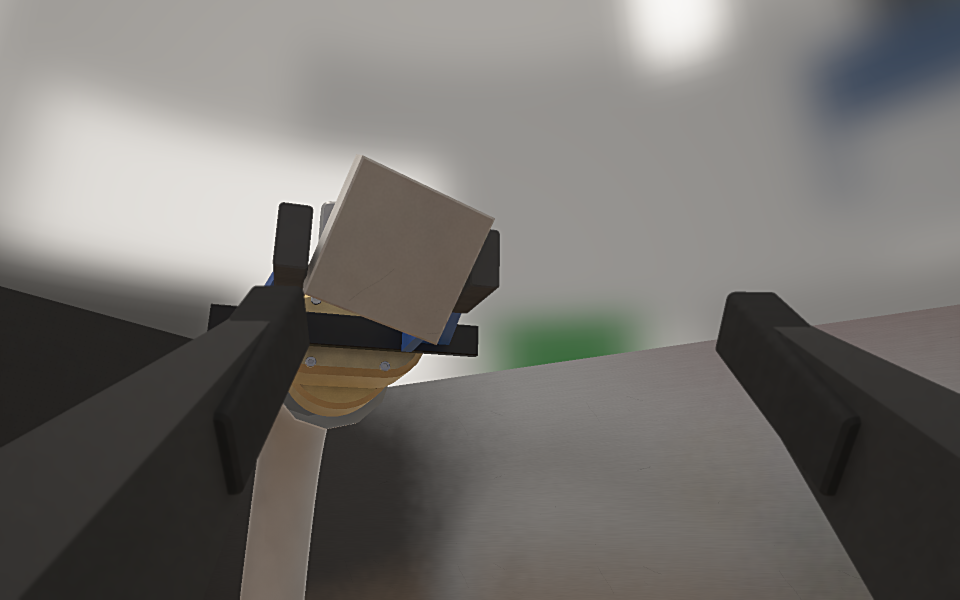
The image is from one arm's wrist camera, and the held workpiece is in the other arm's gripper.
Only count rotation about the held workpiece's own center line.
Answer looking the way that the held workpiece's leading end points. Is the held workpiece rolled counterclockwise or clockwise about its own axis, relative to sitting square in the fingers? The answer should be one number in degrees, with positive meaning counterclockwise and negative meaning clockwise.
+16.8

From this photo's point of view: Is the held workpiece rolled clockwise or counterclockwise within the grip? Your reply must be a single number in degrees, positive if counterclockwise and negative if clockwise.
-16.8

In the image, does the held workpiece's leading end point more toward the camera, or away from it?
Toward
